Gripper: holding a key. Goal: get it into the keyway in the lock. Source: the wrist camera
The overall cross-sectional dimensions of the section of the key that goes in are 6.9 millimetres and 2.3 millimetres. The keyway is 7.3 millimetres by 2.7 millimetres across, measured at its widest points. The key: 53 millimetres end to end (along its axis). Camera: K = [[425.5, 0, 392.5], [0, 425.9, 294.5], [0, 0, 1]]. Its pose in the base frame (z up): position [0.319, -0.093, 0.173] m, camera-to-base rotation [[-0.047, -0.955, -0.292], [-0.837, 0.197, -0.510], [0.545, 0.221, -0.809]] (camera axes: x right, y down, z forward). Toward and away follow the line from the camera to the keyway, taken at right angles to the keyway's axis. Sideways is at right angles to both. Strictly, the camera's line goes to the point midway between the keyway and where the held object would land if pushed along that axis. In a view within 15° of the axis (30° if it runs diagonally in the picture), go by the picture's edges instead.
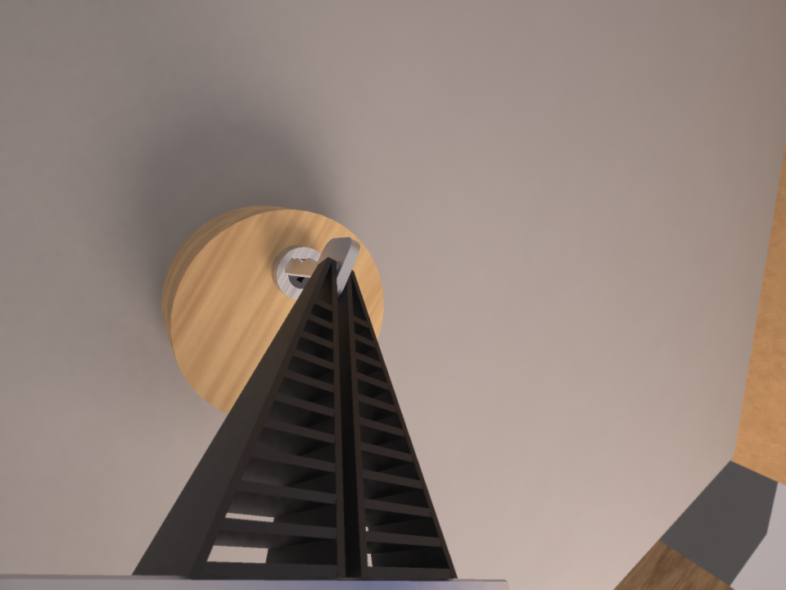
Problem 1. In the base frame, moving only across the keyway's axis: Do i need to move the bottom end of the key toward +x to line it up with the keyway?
No
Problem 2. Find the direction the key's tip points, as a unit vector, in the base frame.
[-0.15, 0.00, -0.99]
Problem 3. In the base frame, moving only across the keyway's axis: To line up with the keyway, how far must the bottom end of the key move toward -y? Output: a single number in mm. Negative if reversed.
+7.0
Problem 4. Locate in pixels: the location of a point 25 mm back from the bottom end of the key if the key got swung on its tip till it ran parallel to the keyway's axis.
[313, 277]
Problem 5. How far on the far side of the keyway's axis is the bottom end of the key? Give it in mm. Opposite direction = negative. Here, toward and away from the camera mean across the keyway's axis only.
-8.8
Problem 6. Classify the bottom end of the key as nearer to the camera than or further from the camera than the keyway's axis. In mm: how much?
8.8 mm nearer
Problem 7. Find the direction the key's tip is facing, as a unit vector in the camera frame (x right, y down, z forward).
[-0.53, -0.08, 0.85]
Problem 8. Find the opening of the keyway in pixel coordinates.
[303, 273]
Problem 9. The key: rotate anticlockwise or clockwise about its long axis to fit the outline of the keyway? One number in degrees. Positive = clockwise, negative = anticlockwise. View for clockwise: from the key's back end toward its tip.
+3
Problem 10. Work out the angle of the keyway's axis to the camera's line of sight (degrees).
24
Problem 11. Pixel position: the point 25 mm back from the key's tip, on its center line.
[311, 267]
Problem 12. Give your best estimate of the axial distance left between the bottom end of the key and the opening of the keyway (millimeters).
3.9
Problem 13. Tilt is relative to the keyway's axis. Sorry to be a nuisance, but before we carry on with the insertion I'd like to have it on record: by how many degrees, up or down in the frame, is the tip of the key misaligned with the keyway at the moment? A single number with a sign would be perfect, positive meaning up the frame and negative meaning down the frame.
-7°
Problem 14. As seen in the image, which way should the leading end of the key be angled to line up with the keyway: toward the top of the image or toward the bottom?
top
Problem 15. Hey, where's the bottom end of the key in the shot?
[288, 266]
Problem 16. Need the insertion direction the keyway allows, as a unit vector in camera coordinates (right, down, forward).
[-0.54, -0.22, 0.81]
